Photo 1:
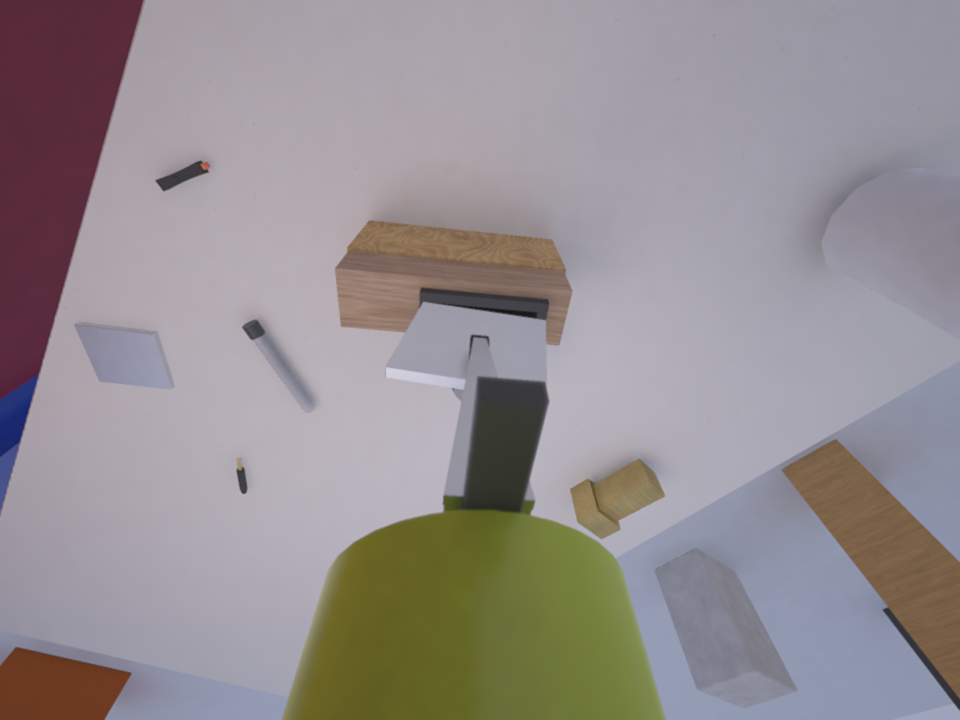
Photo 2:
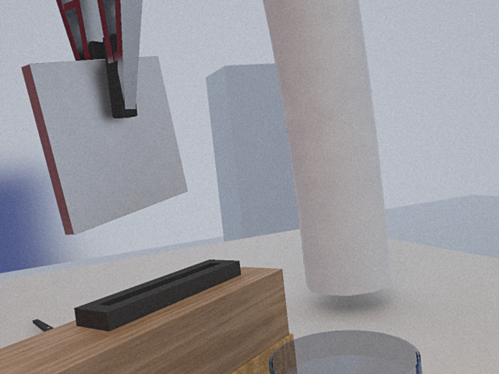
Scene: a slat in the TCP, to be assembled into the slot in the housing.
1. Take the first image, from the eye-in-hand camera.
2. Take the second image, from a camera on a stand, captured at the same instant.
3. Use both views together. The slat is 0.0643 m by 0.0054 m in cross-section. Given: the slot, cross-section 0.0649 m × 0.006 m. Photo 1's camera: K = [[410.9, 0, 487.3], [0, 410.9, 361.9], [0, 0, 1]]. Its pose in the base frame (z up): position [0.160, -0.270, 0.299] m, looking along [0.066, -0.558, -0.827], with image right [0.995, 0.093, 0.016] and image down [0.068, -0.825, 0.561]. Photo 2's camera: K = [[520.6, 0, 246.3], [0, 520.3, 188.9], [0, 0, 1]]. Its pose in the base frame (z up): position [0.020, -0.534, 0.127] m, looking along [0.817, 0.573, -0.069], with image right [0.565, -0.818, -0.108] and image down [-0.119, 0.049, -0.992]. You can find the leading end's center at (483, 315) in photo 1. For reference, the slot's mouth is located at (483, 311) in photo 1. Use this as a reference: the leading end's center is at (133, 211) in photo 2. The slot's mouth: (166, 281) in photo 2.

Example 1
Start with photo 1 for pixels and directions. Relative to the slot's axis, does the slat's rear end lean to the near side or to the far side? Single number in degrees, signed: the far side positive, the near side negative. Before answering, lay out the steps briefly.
Leading end at (483, 315)
20 mm back along its center line: (478, 333)
If it were straight, that would be at (484, 335)
The difference has a component of 1.2 px to the near side
At about 1.8 px/mm, that's 1.2 / 1.8 = 0.7 mm
Its rear end leans asin(0.7 / 20) = 2° that way, so its leading end points to the far side
Final answer: -2

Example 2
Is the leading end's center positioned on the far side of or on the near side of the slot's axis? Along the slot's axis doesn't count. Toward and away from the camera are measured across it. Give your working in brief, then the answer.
Photo 1: leading end at (483, 315), slot at (483, 311)
Photo 2: leading end at (133, 211), slot at (166, 281)
Let g be the gap along the axis, d the offset away from photo 1's camera, and s the offset to the right in photo 1
s ≈ 0.0 mm
In photo 1 it looks 1.9 mm out along the axis: 0.46 g + 0.89 d = 1.9
In photo 2 it looks 30.9 mm out along the axis: 0.98 g - 0.14 d + 0.17 s = 30.9
Solving: g = 29.6 mm, d = -13.2 mm
Final answer: Near side

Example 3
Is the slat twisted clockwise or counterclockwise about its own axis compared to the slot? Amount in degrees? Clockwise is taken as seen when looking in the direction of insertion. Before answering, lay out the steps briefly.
Across its leading end, its midline runs from (423, 306) to (544, 324)
Matched to the slot, that would run from (423, 306) to (544, 324)
So it's rolled about 0°
Final answer: 0°

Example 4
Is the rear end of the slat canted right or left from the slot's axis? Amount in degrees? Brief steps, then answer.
Leading end at (483, 315)
20 mm back along its center line: (478, 333)
If it were straight, that would be at (484, 335)
The difference has a component of 5.2 px left
At about 2.08 px/mm, that's 5.2 / 2.08 = 2.5 mm
Its rear end leans asin(2.5 / 20) = 7° that way, so its leading end points right
Final answer: Left, 7°
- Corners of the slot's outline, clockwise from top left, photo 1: (429, 302), (537, 312), (536, 321), (429, 311)
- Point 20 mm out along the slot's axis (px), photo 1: (483, 328)
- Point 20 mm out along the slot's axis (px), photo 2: (160, 233)
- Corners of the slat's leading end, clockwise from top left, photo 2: (65, 235), (179, 192), (188, 191), (74, 235)
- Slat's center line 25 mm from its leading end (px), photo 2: (119, 152)
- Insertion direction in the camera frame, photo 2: [0.11, 0.99, 0.07]
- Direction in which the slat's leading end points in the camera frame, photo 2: [0.20, 0.97, 0.16]
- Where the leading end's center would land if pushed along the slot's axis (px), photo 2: (142, 280)
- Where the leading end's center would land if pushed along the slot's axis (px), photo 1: (483, 291)

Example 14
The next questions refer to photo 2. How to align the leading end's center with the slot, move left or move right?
Right

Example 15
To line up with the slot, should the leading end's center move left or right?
Right

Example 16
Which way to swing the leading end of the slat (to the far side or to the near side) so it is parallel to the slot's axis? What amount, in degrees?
Near side, 4°

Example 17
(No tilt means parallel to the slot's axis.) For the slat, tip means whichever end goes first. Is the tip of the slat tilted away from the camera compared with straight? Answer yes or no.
yes
